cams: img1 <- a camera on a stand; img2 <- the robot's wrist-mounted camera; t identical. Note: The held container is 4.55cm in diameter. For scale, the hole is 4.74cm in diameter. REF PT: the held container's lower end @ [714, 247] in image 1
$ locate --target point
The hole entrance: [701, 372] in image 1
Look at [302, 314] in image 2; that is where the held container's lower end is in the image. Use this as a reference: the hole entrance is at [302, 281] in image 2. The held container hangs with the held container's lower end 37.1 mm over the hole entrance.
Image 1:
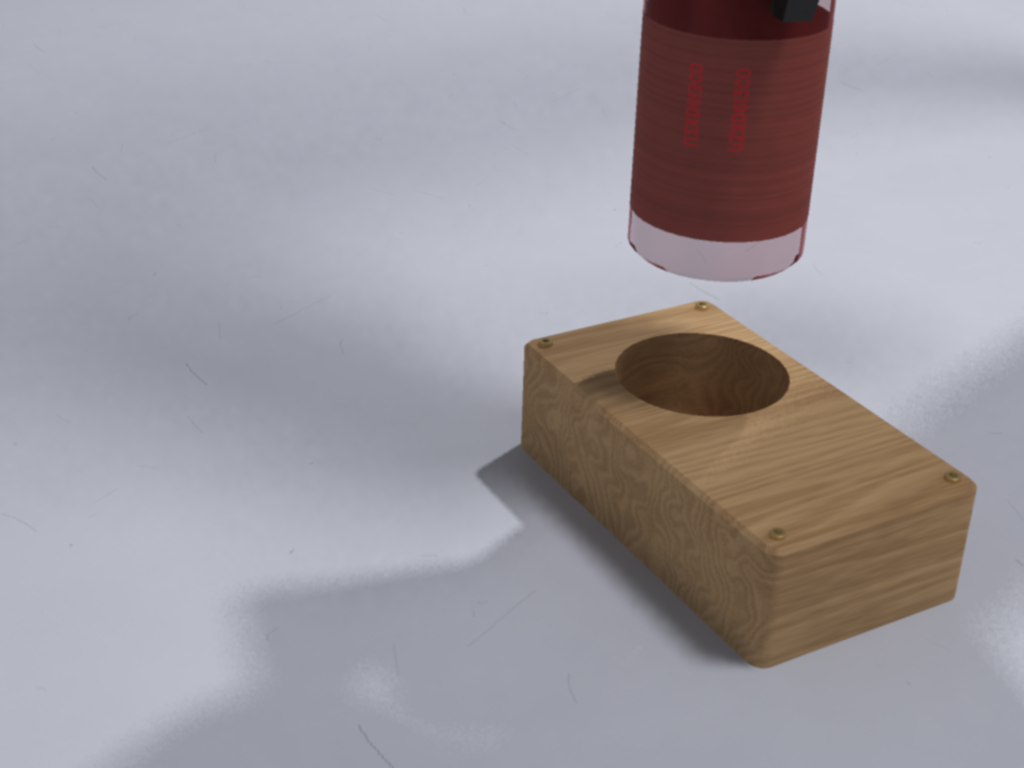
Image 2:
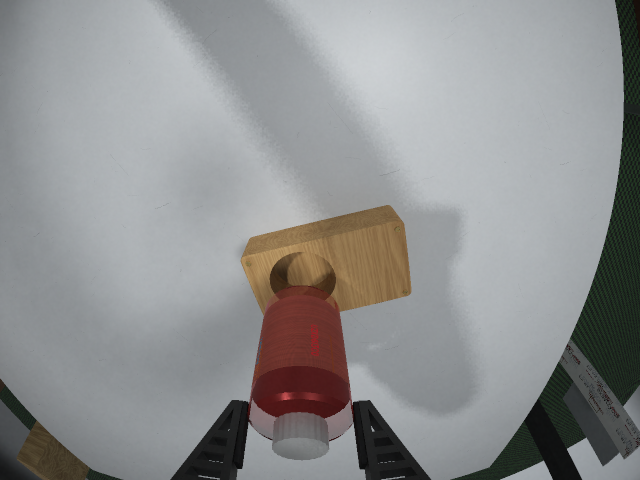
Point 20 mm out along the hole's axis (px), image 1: [708, 306]
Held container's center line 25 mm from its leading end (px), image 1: [723, 156]
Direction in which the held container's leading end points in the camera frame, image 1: [-0.03, 0.87, 0.49]
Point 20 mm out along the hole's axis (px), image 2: [302, 297]
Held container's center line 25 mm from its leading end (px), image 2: [301, 342]
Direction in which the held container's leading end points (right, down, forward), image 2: [-0.03, -0.43, 0.90]
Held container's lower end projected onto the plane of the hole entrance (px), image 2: [303, 281]
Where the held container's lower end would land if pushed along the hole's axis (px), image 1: [702, 373]

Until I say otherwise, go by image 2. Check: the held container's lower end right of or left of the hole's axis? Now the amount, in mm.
0 mm

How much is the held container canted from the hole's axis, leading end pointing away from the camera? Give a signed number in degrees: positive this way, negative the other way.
0
